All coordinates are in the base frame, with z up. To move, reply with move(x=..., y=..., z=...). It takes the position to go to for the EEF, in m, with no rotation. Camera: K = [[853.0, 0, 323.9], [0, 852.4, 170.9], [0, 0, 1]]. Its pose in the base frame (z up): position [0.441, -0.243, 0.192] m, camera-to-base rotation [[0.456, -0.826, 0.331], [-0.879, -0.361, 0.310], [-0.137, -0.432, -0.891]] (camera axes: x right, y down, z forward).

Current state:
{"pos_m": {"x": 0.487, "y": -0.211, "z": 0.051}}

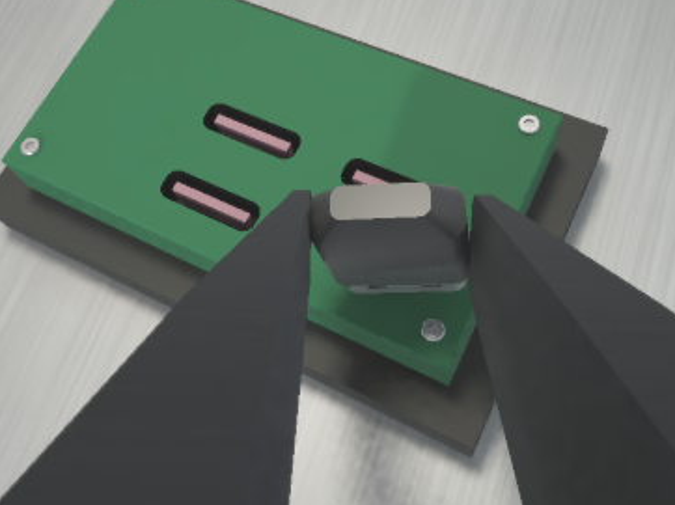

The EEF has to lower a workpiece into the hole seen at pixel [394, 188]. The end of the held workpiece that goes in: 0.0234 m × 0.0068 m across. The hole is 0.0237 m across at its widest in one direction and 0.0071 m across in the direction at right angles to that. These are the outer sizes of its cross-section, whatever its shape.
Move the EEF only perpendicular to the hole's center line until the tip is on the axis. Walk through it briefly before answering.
Now at {"x": 0.487, "y": -0.211, "z": 0.051}
Move by {"x": 0.017, "y": 0.011, "z": 0.000}
x: 0.487 + 0.017 = 0.504
y: -0.211 + 0.011 = -0.200
z: 0.051 + 0.000 = 0.051
Answer: move(x=0.504, y=-0.200, z=0.051)
